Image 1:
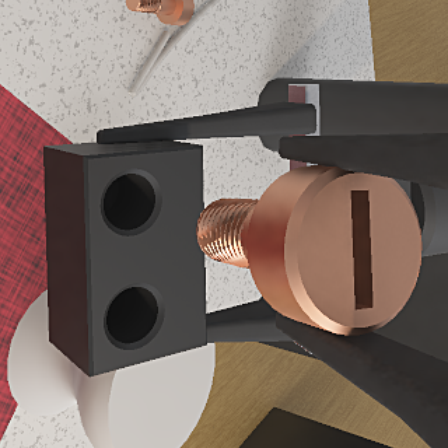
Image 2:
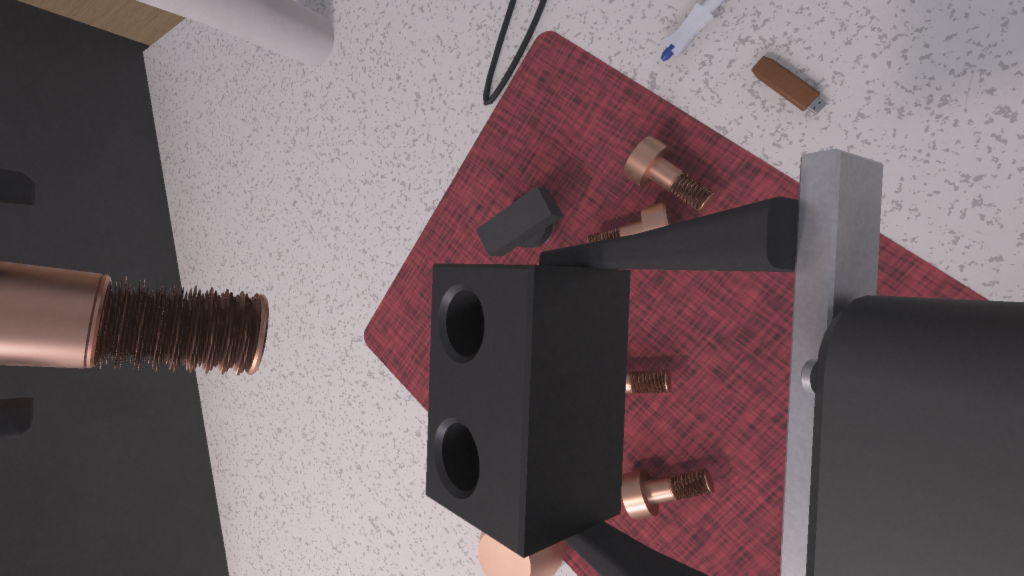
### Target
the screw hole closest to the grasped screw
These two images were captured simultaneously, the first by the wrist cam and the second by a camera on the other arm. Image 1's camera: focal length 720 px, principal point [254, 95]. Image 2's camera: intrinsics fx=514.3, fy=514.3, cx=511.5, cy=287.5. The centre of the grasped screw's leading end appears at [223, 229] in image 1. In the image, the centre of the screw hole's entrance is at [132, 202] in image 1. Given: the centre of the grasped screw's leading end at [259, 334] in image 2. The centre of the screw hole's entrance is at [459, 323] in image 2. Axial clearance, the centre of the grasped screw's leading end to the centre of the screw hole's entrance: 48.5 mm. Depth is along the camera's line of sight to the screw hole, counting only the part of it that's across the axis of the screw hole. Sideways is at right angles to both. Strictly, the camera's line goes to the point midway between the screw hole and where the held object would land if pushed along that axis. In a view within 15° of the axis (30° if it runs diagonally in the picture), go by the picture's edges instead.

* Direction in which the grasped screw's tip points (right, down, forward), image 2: [0.81, 0.14, 0.57]
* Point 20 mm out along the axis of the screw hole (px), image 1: [162, 212]

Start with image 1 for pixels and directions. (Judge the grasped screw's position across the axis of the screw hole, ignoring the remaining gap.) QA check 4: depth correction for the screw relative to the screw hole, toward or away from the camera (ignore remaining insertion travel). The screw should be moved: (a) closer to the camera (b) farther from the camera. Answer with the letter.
a

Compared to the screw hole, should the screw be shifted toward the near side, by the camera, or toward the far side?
Toward the near side, 2.0 mm.

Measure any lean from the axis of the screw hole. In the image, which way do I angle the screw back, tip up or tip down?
Tip up
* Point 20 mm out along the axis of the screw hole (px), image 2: [389, 326]

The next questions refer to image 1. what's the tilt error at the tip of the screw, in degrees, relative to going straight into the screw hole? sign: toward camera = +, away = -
-9°
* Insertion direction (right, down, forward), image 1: [-0.57, -0.02, 0.82]
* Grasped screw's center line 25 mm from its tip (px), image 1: [273, 236]
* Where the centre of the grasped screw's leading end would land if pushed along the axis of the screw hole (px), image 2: [464, 324]
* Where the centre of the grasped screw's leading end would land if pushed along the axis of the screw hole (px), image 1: [138, 202]
